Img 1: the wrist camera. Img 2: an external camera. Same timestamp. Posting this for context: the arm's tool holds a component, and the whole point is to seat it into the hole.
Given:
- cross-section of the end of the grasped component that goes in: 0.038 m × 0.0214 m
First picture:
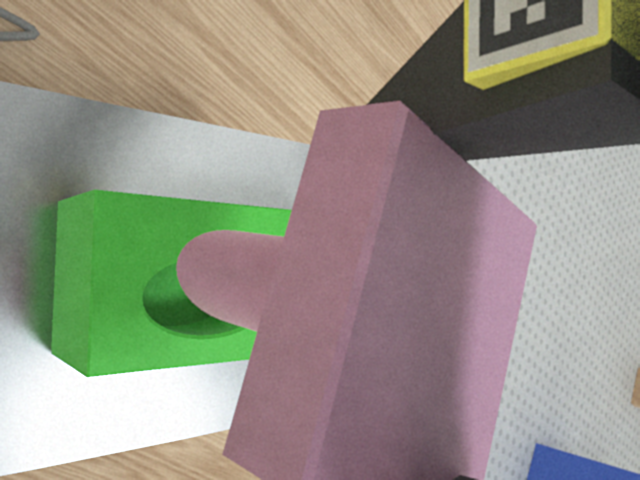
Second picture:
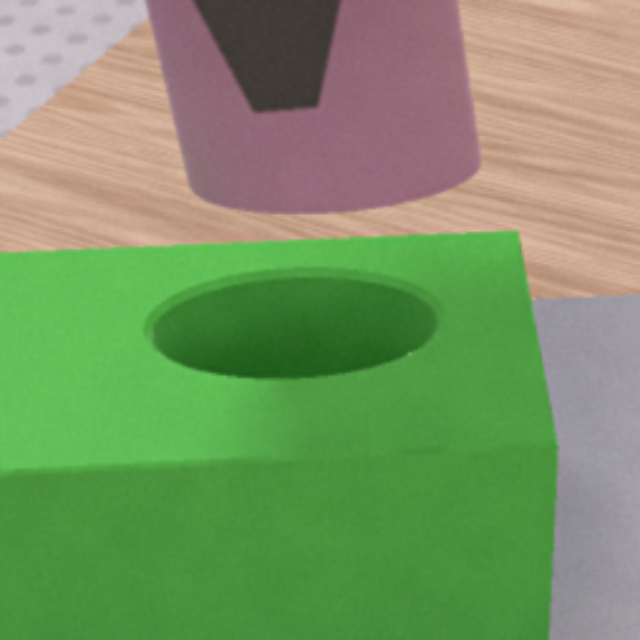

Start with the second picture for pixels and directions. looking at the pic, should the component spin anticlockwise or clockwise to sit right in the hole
anticlockwise

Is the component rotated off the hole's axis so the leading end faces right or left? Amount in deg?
right, 8°

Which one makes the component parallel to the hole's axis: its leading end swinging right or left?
left

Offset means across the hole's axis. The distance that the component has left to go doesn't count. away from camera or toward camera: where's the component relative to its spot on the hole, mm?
toward camera, 6.1 mm

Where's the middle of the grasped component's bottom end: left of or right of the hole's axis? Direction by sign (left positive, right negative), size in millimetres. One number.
-5.9

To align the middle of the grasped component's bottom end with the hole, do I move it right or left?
left

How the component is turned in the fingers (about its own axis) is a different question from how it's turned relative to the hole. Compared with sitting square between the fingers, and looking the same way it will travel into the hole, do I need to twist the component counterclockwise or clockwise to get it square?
counterclockwise

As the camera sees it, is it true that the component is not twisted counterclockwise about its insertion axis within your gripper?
Yes

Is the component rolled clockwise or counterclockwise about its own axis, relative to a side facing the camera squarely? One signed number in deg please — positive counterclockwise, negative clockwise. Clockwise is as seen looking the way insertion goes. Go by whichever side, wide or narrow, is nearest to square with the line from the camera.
-19
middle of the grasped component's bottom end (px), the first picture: (244, 279)
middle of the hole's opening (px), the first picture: (211, 296)
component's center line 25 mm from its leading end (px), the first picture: (321, 296)
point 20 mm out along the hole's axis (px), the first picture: (247, 301)
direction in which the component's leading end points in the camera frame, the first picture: [-0.72, -0.09, 0.69]
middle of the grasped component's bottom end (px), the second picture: (333, 170)
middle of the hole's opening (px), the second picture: (295, 321)
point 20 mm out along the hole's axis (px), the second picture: (288, 200)
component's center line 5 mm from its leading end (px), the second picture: (326, 135)
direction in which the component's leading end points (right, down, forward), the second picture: [0.13, 0.87, 0.48]
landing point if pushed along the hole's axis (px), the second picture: (340, 346)
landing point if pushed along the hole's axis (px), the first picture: (192, 275)
